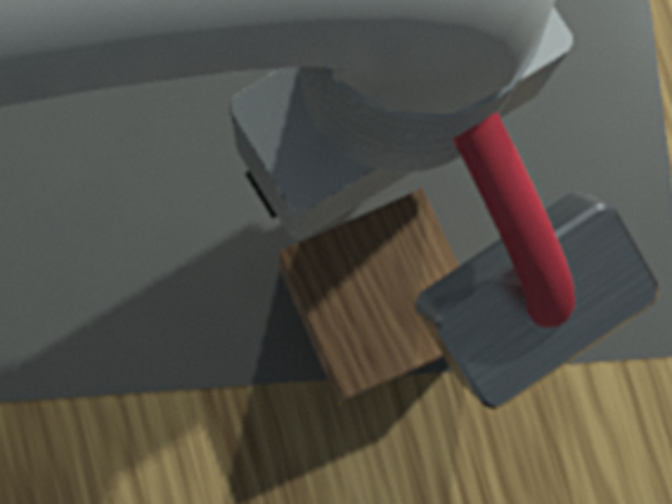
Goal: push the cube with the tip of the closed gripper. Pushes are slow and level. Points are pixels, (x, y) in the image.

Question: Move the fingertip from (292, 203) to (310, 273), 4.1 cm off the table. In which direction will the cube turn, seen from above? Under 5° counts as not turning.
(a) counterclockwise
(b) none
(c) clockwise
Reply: a
